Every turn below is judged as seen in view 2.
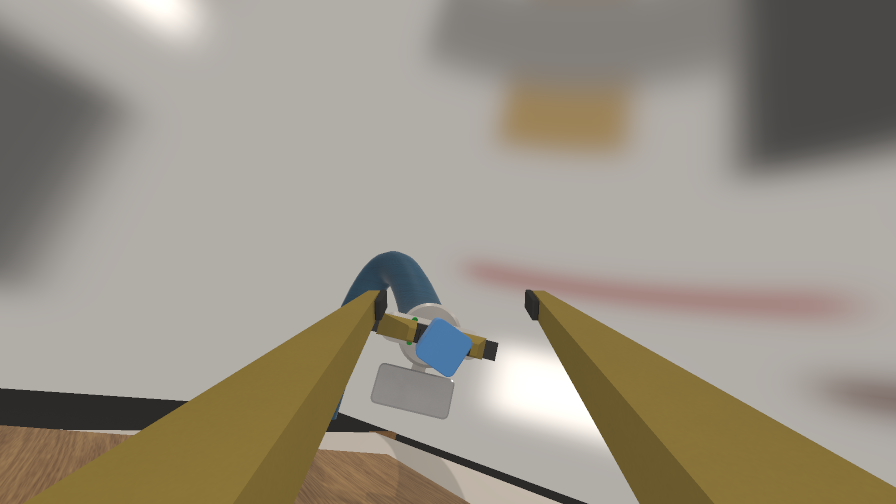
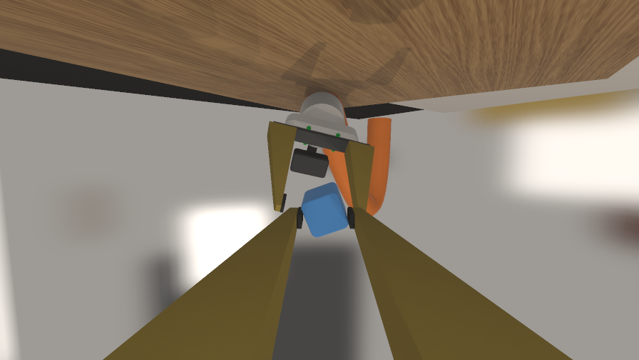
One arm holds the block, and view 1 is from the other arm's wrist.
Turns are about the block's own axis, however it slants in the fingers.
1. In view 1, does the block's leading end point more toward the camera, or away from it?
Toward

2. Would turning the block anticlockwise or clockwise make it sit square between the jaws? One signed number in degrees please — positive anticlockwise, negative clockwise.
-20.6

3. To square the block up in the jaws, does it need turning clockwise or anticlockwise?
Clockwise
